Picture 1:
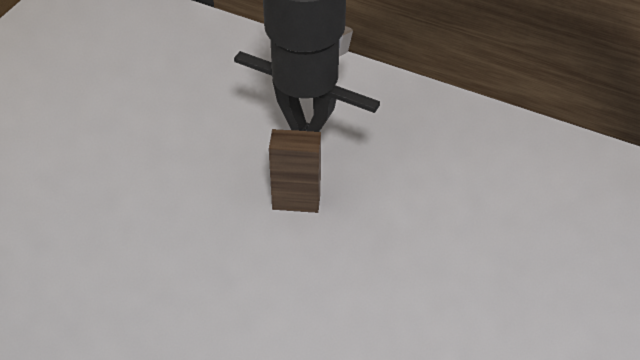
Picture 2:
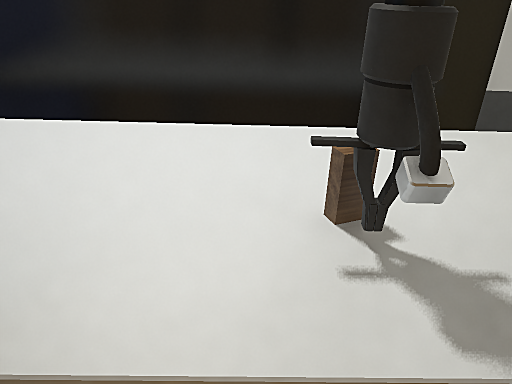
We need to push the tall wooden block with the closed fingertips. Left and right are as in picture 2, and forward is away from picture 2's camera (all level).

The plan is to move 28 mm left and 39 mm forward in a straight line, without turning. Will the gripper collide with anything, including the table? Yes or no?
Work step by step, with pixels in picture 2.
Path of the gripper's tip: (371, 227) to (335, 207)
Height above the table: 15 mm to 15 mm
After 25 mm, a finger hits the tall wooden block at (344, 154).
Answer: Yes
